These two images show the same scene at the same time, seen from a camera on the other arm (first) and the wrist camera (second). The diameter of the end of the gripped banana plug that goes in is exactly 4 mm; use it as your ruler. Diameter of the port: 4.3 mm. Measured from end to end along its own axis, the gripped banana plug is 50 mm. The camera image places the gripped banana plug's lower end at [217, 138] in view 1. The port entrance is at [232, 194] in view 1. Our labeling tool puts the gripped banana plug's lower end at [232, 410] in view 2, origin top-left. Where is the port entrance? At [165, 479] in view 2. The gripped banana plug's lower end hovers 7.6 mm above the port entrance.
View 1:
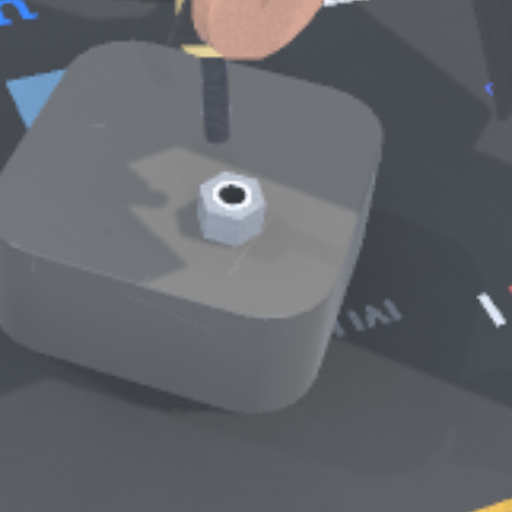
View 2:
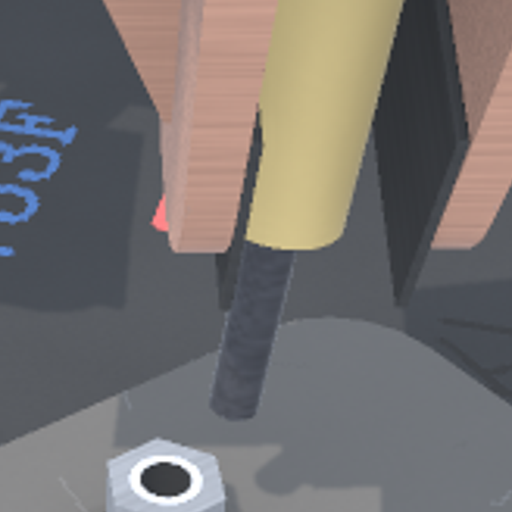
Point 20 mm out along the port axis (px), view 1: [243, 92]
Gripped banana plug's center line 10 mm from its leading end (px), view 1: [215, 84]
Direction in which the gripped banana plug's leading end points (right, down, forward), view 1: [0.11, 0.74, 0.66]
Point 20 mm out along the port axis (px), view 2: [179, 279]
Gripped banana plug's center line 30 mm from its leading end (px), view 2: [313, 60]
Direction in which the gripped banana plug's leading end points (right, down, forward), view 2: [-0.13, 0.78, 0.62]
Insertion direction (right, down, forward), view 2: [-0.02, 0.75, 0.66]
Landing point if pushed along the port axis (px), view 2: [224, 481]
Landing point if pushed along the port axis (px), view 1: [213, 175]

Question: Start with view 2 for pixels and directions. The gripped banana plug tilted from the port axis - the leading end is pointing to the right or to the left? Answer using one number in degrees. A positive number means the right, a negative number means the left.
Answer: -6.0

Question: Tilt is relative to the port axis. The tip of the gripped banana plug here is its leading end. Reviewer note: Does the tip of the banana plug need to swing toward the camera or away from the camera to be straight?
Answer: The tip needs to swing 3.1° away from the camera.

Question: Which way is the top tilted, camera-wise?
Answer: Away from the camera.

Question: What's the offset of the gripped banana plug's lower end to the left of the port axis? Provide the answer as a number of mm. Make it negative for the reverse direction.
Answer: -4.8

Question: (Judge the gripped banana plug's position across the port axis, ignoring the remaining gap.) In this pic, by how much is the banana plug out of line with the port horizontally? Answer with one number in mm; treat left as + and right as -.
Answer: -4.8 mm

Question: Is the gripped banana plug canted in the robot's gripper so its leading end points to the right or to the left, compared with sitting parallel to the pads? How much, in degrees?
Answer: Left, 7.2°
